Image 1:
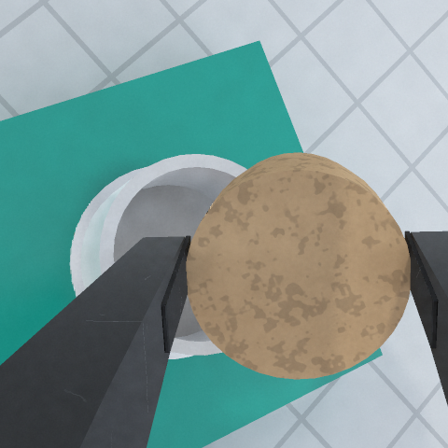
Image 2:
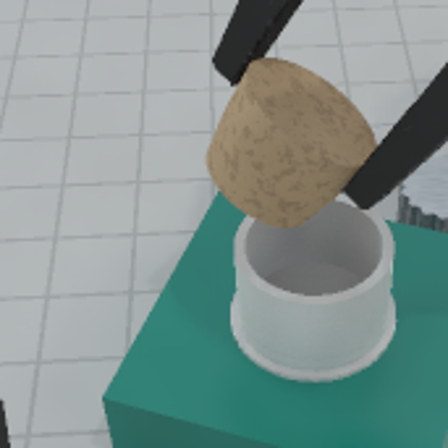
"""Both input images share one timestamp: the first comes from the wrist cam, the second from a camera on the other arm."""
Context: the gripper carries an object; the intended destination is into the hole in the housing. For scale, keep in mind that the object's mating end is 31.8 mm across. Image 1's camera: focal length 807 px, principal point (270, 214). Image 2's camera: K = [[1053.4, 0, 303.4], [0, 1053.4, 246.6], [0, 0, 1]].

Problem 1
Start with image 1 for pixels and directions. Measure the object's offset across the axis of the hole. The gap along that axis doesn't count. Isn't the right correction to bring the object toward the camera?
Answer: Yes
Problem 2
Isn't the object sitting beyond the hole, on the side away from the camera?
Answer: Yes
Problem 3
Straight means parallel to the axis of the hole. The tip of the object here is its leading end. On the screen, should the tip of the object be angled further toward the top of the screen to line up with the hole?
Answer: No
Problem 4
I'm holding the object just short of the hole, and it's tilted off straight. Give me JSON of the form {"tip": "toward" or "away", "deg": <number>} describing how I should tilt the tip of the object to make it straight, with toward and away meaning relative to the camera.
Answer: {"tip": "toward", "deg": 27.9}
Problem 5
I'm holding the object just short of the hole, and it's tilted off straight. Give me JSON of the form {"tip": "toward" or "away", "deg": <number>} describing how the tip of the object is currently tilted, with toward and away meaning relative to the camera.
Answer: {"tip": "away", "deg": 27.9}
